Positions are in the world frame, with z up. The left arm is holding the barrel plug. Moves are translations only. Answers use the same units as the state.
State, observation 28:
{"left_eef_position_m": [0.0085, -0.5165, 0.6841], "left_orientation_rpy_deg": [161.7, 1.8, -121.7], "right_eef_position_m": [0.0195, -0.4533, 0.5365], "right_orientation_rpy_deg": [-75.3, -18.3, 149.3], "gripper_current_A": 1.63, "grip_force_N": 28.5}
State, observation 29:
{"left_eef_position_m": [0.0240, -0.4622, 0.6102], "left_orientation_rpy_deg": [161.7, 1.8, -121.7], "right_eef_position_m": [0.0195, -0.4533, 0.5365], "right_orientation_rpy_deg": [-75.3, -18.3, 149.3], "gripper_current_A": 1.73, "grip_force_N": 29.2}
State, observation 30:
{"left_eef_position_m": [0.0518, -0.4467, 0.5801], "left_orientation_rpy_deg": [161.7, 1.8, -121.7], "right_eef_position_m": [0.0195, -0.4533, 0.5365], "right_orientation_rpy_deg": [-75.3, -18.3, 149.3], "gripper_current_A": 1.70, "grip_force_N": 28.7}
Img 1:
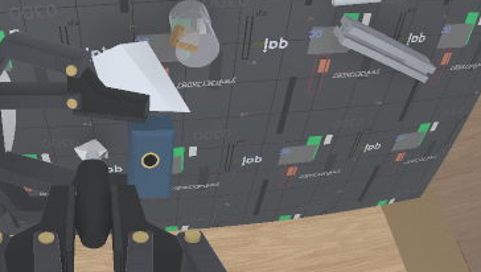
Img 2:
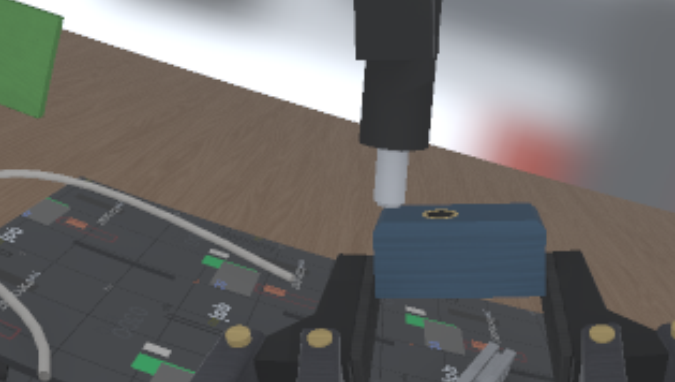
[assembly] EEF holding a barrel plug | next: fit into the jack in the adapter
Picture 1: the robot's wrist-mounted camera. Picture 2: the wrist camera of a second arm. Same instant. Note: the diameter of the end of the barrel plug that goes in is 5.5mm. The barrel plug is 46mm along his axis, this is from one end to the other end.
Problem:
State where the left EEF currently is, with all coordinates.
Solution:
[0.0518, -0.4467, 0.5801]
